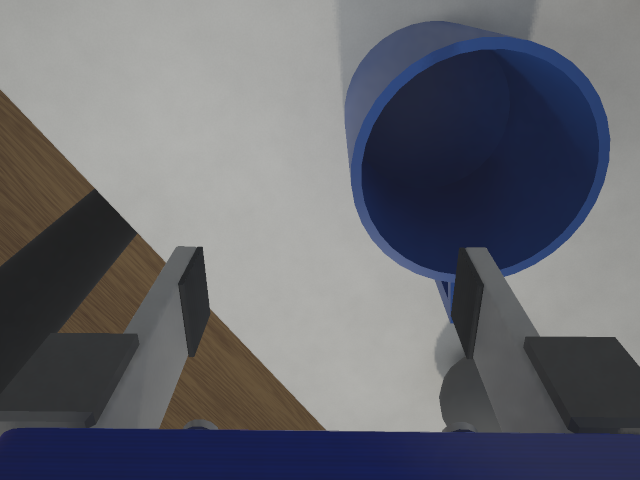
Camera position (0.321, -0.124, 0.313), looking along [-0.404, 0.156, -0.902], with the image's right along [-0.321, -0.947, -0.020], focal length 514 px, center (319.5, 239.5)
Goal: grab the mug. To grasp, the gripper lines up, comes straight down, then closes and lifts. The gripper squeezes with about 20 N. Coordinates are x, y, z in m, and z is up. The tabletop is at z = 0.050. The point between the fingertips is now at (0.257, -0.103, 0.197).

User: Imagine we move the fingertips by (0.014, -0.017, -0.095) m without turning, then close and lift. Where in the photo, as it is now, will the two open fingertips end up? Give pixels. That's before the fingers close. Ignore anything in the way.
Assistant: (281, 123) and (437, 123)

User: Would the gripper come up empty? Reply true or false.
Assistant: false

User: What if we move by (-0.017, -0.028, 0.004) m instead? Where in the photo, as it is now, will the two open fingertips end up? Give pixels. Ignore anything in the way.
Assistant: (329, 314) and (579, 315)

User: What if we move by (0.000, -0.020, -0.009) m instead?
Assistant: (282, 243) and (521, 244)

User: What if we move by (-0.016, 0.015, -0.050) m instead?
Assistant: (216, 258) and (392, 259)

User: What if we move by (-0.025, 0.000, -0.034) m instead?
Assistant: (258, 290) and (448, 291)
